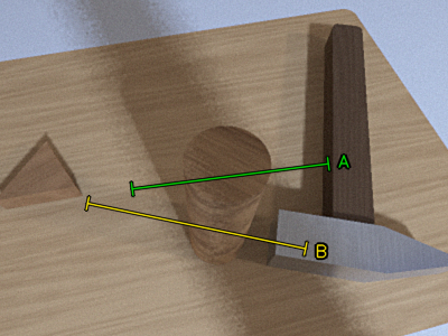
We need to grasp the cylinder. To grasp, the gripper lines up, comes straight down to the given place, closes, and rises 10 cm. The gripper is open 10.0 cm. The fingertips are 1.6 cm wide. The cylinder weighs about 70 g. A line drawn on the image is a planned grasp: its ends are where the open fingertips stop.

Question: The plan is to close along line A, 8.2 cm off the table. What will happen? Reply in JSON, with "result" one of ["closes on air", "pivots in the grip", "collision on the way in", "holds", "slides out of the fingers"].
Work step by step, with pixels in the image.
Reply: Open fingertips: (132, 189) and (328, 163)
Way in: clear.
The fingers overlap it by 2.5 cm from their tips.
Width at the pads: 3.8 cm
Once gripped, the pads press on it head-on.
Weight: about 70 g
Center of mass: (220, 210), 0.6 cm horizontally from the middle of where it's gripped
The pads can hold that.
Answer: {"result": "holds"}
